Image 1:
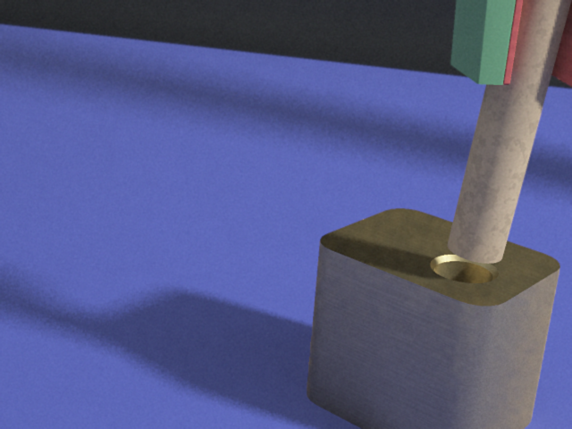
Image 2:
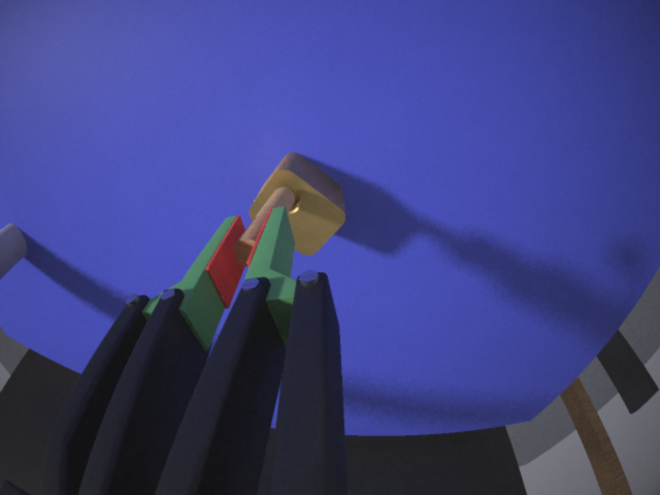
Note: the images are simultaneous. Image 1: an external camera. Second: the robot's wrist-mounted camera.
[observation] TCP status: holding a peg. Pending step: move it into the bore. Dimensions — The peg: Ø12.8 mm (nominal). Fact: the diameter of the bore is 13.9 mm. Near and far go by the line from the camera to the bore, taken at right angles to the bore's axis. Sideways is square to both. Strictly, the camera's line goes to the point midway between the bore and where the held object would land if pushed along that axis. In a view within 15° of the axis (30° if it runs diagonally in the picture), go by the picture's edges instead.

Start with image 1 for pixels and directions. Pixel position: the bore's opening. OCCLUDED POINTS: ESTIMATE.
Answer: (464,268)
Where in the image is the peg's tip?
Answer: (474,250)
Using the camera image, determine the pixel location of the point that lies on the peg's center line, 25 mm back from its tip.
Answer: (500,149)
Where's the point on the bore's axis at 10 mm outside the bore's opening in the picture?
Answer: (470,229)
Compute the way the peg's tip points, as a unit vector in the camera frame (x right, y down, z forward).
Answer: [-0.15, 0.91, 0.39]
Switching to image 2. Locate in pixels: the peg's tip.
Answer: (283,197)
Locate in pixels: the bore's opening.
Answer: (287,201)
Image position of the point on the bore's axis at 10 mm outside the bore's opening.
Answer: (285,208)
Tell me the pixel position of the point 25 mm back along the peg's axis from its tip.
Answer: (272,215)
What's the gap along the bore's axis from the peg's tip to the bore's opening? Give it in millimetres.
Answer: 6.9 mm
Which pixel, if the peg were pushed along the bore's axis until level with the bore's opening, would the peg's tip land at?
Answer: (285,193)
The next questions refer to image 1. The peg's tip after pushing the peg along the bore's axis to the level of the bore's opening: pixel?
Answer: (470,277)
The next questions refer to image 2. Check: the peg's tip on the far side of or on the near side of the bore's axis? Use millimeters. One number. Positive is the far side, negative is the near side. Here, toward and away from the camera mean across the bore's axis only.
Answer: -4.4
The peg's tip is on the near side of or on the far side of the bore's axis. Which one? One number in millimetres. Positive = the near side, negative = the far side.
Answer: 4.4
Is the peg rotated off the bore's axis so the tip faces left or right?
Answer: Right
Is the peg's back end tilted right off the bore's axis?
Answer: No
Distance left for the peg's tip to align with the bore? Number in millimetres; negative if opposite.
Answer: -2.6
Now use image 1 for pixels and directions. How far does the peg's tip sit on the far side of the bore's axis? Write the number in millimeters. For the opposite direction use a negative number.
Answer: -4.8
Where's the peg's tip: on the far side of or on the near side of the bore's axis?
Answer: Near side
